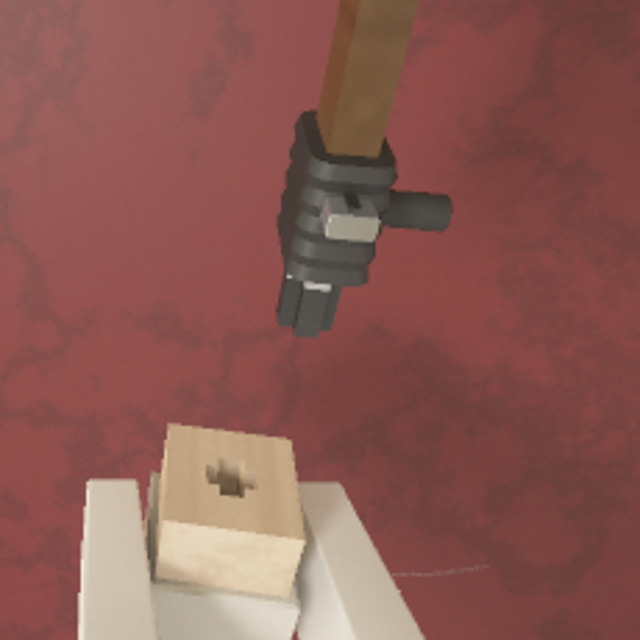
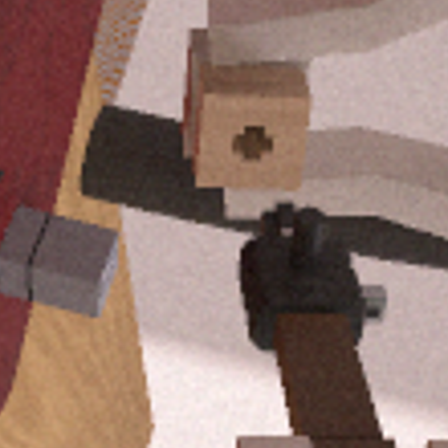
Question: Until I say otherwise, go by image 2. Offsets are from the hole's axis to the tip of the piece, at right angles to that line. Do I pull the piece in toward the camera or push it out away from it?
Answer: Push it out away from the camera, 4 mm.

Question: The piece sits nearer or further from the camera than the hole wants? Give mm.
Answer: Nearer, 4 mm.

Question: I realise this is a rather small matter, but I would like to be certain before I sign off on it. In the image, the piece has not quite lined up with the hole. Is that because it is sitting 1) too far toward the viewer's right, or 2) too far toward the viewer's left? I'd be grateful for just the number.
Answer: 1

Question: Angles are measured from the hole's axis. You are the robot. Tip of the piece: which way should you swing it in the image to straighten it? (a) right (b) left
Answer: a

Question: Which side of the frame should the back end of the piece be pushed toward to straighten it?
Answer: Left

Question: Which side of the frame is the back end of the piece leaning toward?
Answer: Right
